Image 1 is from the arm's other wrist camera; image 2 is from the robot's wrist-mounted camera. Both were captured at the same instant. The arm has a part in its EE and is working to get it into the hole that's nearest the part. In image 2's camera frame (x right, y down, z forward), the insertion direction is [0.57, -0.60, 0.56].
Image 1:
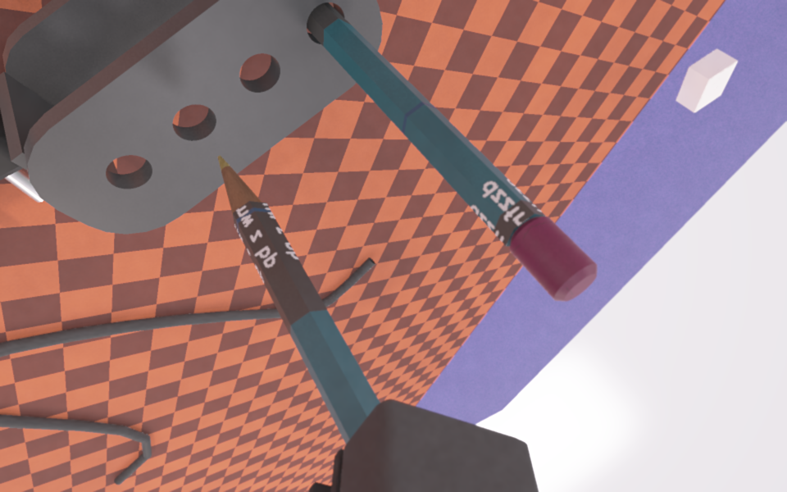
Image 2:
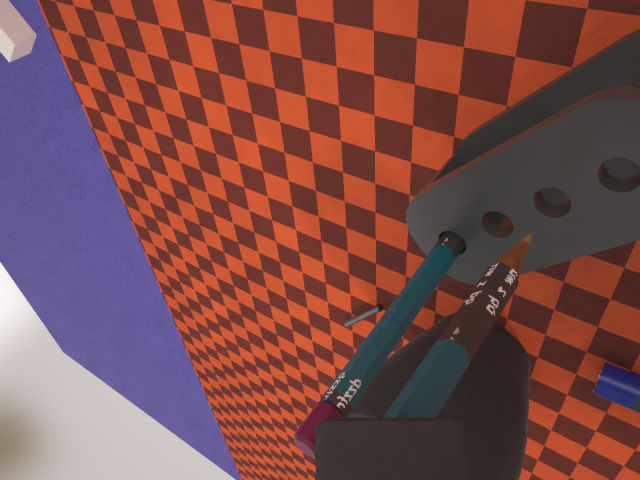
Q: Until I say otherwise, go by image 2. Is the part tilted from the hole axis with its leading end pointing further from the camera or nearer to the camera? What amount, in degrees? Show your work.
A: If it were straight, the part would be seen about 42° from end-on
It's seen about 39° from end-on
Its tail end leans 42 - 39 = 3° nearer to the camera, so its leading end points further from the camera
Final answer: 3° further
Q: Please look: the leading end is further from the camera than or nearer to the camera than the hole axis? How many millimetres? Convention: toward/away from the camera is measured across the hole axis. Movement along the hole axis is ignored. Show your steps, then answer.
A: Image 2: leading end at (530, 235), hole at (551, 202)
Image 1: leading end at (219, 156), hole at (195, 123)
Let g be the gap along the axis, d the offset away from image 2's camera, and s the offset to the right in image 2
s ≈ -0.5 mm
In image 2 it looks 9.6 mm out along the axis: 0.62 g + 0.78 d = 9.6
In image 1 it looks 8.2 mm out along the axis: 0.6 g - 0.6 d - 0.54 s = 8.2
Solving: g = 14.2 mm, d = 1.0 mm
Final answer: 1.0 mm further
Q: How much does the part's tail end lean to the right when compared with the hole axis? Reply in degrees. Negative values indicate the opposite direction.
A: -2
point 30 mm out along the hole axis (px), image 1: (242, 208)
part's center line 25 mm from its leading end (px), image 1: (264, 241)
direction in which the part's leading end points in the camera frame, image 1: [-0.51, -0.73, 0.46]
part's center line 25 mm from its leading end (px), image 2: (491, 294)
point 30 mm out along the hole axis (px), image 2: (510, 273)
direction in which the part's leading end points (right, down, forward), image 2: [0.59, -0.55, 0.59]
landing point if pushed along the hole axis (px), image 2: (548, 204)
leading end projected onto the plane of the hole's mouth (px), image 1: (198, 119)
